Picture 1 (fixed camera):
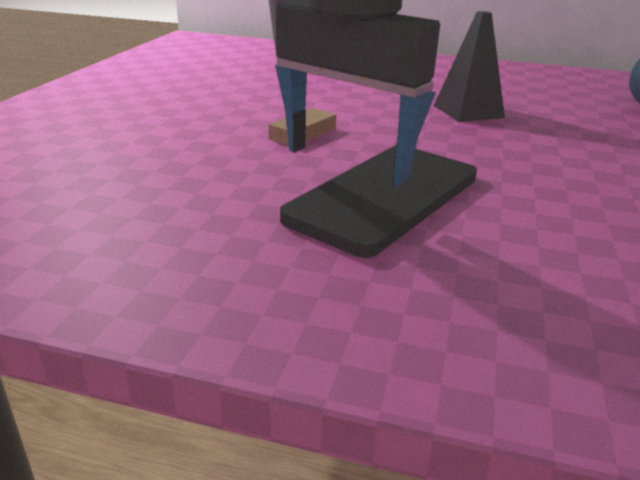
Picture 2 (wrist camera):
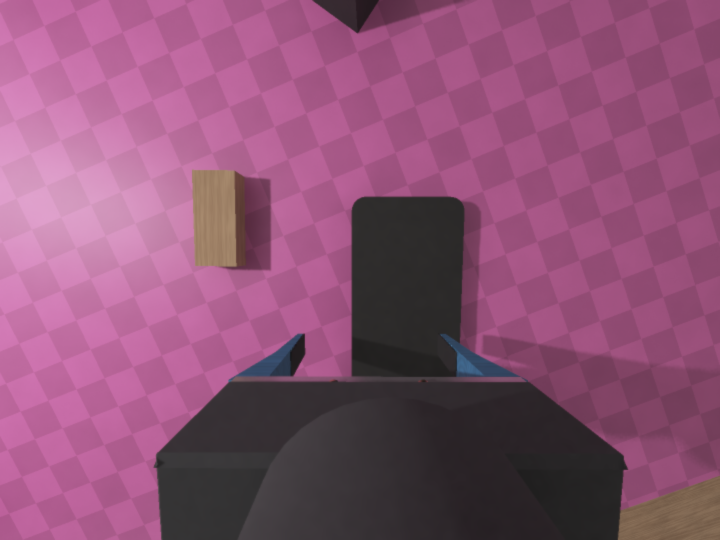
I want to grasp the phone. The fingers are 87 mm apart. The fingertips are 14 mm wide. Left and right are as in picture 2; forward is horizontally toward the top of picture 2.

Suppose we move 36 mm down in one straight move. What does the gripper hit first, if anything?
The phone

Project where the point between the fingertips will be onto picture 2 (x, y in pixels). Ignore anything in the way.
[369, 327]

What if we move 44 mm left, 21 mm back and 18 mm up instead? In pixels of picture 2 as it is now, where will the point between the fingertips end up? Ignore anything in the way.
[298, 389]

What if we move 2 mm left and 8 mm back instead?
[368, 355]

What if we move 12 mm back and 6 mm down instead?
[370, 358]

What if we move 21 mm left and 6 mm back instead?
[339, 352]

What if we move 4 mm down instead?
[370, 341]

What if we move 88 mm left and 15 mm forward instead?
[237, 321]
